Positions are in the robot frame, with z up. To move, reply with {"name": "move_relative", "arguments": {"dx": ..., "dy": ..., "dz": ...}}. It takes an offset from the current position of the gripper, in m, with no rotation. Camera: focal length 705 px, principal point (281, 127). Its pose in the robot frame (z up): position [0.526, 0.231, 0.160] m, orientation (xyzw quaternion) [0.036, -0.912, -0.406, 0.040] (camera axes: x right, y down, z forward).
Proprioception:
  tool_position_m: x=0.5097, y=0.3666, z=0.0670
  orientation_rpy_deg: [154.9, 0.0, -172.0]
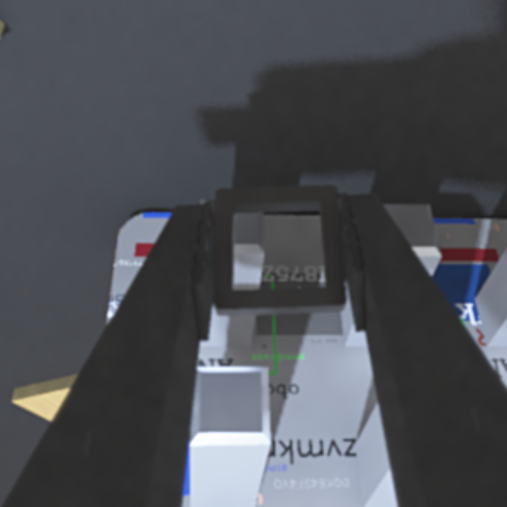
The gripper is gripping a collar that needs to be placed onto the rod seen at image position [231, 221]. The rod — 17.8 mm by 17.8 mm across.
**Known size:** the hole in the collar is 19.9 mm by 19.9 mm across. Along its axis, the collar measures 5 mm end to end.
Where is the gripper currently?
x=0.5097, y=0.3666, z=0.0670

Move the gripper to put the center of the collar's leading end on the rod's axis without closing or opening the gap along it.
{"name": "move_relative", "arguments": {"dx": 0.0094, "dy": 0.0000, "dz": -0.0259}}

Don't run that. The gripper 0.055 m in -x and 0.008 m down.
{"name": "move_relative", "arguments": {"dx": -0.0550, "dy": 0.0000, "dz": -0.0080}}
